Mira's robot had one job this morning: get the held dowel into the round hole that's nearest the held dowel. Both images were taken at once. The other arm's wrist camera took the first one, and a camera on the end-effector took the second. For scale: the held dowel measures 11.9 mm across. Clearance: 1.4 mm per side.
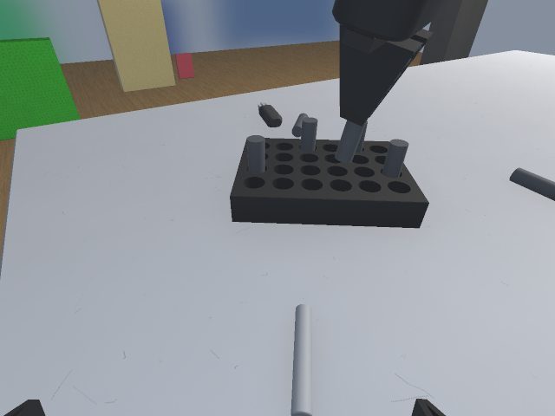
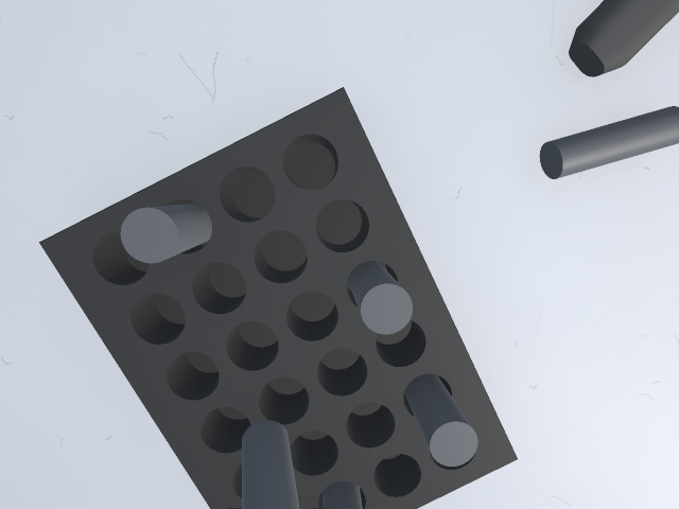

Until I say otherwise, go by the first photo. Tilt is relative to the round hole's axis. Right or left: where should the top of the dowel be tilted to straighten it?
left

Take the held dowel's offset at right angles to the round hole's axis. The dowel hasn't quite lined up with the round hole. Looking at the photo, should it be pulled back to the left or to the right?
It should be pulled back to the left.

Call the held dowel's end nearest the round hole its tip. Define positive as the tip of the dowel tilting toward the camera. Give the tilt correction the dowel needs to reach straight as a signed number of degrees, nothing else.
-7.8

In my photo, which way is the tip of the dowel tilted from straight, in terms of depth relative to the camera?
Toward the camera

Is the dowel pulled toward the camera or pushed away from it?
pulled

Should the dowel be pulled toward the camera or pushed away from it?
pushed
